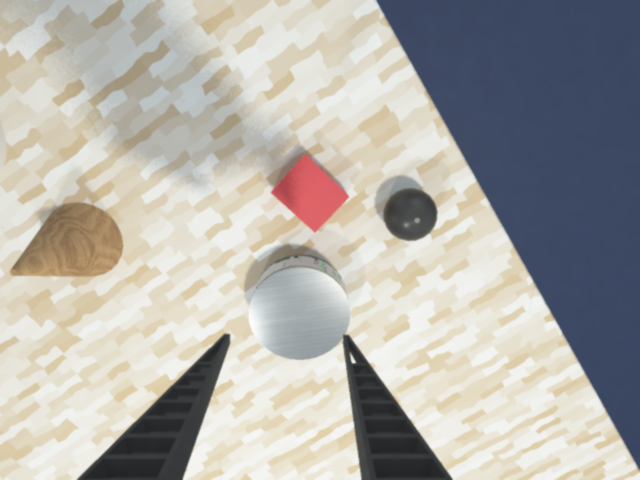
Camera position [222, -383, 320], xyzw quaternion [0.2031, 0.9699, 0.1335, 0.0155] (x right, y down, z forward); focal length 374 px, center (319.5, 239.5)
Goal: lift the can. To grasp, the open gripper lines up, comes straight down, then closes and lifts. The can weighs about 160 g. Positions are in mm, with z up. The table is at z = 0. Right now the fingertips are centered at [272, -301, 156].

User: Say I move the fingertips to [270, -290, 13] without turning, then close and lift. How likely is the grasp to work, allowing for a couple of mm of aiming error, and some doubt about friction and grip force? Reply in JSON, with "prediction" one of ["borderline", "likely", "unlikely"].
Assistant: {"prediction": "unlikely"}

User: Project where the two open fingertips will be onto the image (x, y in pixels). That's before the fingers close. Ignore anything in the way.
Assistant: [271, 261] and [335, 262]

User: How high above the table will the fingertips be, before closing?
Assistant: 13 mm

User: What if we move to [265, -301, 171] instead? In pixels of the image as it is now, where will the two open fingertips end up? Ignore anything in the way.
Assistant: [236, 349] and [358, 350]

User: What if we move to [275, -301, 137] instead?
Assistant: [232, 322] and [334, 323]

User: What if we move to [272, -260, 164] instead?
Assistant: [264, 414] and [375, 414]

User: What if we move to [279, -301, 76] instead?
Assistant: [245, 282] and [324, 283]

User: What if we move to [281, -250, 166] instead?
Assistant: [256, 438] and [366, 438]

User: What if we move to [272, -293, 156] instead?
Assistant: [237, 351] and [349, 352]

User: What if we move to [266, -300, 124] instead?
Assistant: [252, 307] and [348, 308]

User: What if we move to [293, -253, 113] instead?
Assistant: [248, 376] and [335, 377]
